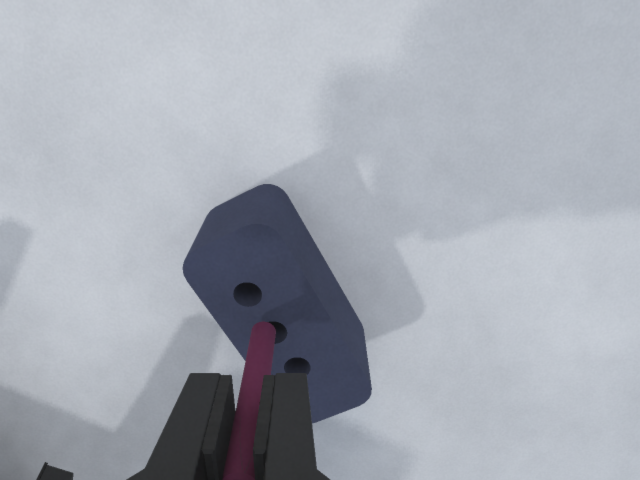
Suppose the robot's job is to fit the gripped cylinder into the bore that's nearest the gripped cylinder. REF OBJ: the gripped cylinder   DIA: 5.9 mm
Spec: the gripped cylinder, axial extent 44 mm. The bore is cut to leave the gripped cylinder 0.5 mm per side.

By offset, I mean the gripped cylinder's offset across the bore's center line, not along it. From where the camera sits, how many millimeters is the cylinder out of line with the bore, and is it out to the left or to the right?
2.4 mm, to the left
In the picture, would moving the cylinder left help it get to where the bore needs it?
No
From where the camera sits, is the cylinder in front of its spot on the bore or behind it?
in front
